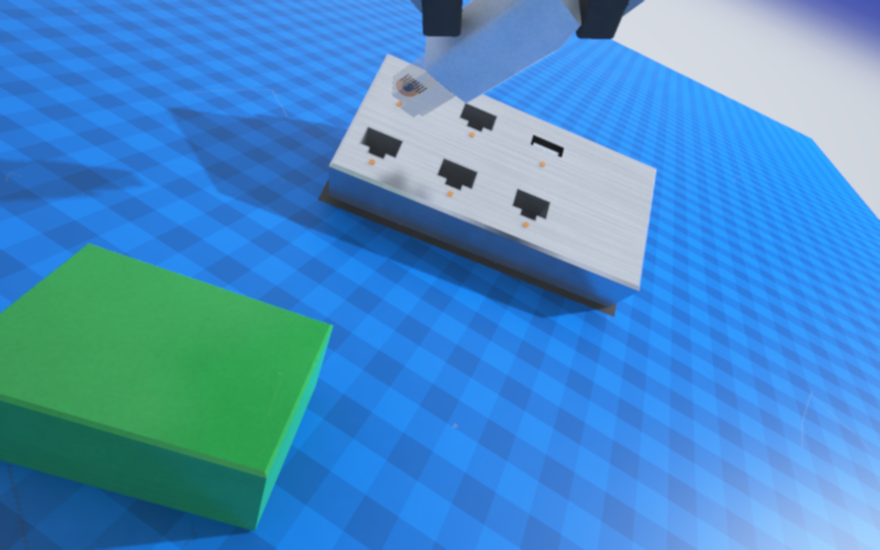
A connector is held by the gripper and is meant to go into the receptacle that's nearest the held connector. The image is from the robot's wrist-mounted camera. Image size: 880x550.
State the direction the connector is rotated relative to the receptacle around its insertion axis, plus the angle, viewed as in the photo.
counterclockwise, 17°
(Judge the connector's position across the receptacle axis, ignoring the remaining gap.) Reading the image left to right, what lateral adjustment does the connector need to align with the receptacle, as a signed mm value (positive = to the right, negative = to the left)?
-5 mm
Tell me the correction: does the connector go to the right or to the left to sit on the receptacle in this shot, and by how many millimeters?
To the left, 5 millimeters
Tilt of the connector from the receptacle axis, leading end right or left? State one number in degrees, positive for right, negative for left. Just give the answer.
-34
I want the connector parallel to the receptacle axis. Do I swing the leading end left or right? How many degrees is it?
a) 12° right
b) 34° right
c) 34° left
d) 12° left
b
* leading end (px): [407, 97]
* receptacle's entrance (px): [381, 142]
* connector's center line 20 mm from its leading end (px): [461, 61]
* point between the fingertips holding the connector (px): [517, 26]
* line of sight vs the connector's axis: 54°
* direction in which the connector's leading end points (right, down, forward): [-0.73, 0.20, 0.65]
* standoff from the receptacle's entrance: 2.2 cm
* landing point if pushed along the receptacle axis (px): [397, 144]
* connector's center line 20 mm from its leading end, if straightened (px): [420, 39]
